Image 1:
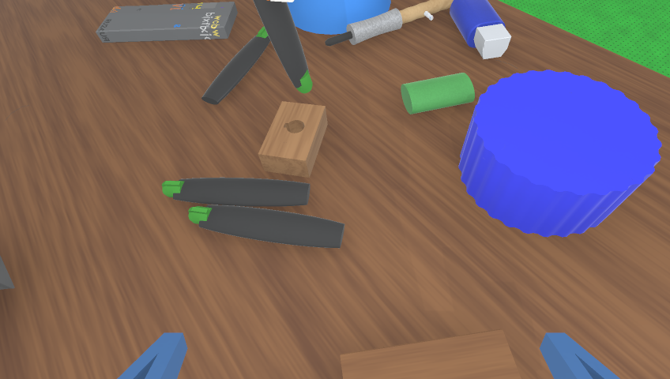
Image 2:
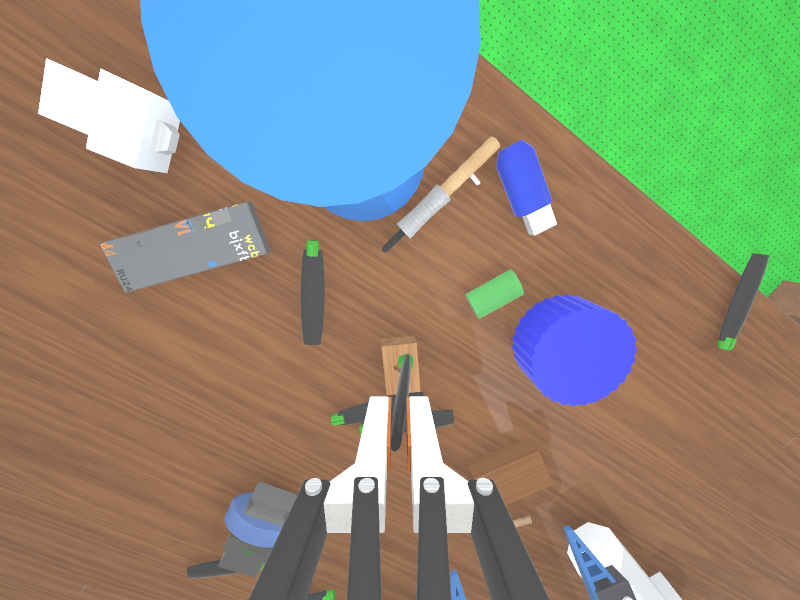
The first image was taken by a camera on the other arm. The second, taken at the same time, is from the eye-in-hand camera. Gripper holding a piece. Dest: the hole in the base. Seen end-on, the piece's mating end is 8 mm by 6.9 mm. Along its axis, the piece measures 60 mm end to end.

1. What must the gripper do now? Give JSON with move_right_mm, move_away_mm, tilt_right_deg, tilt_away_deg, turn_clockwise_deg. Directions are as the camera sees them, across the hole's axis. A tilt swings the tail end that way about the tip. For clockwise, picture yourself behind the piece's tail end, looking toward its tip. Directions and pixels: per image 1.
{"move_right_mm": -7.4, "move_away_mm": -8.9, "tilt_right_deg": 10, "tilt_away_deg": 0, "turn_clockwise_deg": -15}
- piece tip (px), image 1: (305, 89)
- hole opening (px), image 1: (295, 126)
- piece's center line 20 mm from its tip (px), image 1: (289, 48)
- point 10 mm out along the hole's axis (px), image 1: (291, 109)
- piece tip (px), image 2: (407, 357)
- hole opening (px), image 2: (402, 367)
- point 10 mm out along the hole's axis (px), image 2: (403, 375)
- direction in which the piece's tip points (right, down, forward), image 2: [0.09, -0.35, 0.93]
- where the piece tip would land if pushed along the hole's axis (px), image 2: (405, 348)
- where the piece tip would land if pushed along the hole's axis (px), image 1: (309, 109)
